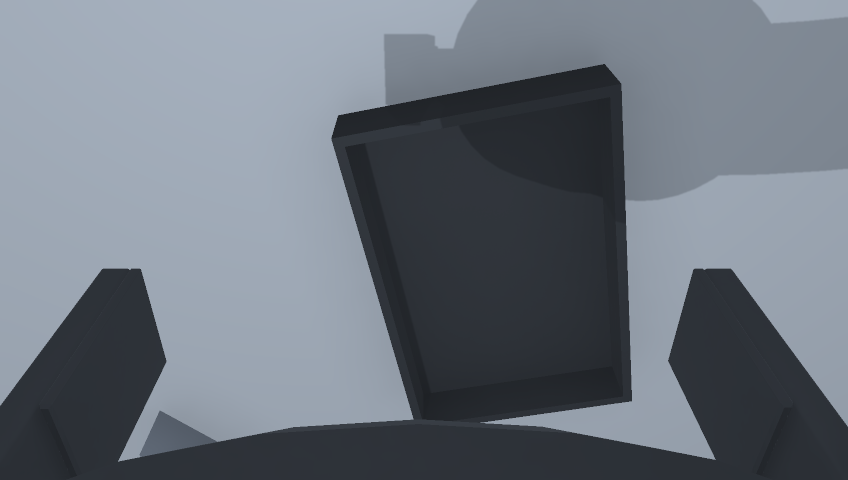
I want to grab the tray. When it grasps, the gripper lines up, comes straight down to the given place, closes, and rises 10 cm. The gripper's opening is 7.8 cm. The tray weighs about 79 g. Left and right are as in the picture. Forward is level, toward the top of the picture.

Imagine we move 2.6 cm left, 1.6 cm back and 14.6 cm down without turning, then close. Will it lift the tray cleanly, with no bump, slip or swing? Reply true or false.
false

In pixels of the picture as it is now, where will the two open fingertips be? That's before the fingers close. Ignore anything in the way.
[237, 94] and [456, 95]

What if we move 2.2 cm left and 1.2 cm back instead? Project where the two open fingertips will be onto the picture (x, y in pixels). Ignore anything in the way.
[30, 375] and [524, 374]

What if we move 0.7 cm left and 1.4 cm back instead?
[130, 384] and [617, 383]

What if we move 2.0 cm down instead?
[194, 245] and [640, 245]

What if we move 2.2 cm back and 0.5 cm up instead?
[174, 443] and [661, 442]

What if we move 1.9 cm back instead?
[180, 406] and [655, 405]
